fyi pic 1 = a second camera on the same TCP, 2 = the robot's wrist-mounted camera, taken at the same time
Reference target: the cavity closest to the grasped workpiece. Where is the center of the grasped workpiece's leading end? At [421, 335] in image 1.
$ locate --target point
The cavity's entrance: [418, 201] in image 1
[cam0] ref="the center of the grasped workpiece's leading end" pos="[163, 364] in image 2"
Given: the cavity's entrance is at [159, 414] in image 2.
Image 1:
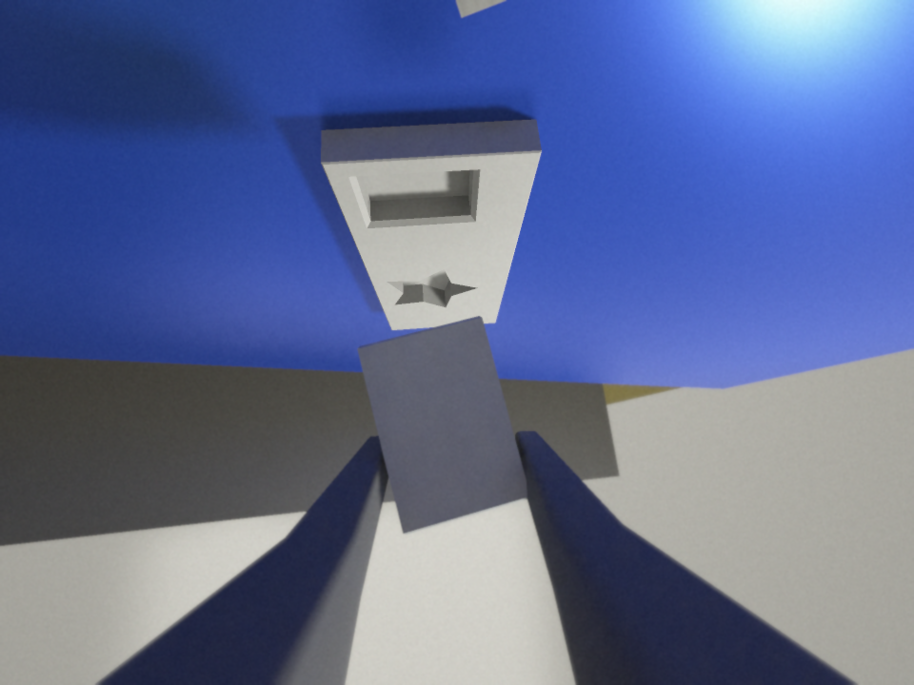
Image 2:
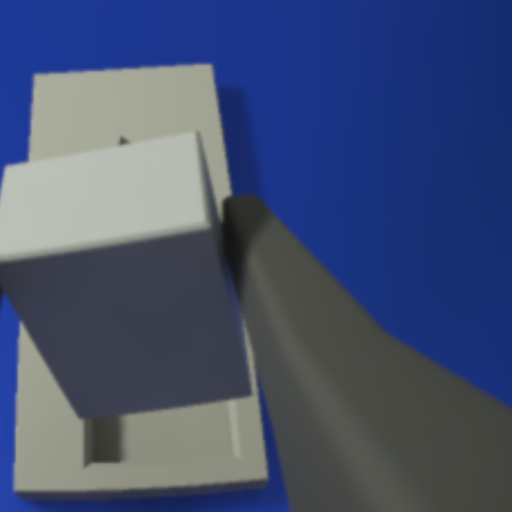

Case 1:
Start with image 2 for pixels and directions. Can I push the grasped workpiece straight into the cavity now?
Not yet. Swing the grasped workpiece's tail end 10.4° right and 12.6° to the near side, pivoting on its leading end. Shift the grasped workpiece 1 mm left and 4 mm to the far side. Then slide it straight in.
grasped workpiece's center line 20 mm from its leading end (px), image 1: [439, 404]
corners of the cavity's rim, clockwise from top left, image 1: [355, 180], [474, 173], [471, 219], [370, 225]
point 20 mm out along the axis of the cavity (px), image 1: [422, 256]
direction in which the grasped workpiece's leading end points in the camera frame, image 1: [-0.26, -0.96, 0.07]
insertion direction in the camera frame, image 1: [-0.08, -0.95, 0.30]
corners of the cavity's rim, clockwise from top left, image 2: [89, 375], [224, 367], [233, 453], [90, 461]
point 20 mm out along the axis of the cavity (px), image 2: [158, 389]
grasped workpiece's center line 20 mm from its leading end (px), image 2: [139, 304]
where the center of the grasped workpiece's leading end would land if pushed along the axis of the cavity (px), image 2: [166, 430]
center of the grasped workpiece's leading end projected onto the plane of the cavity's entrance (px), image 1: [413, 193]
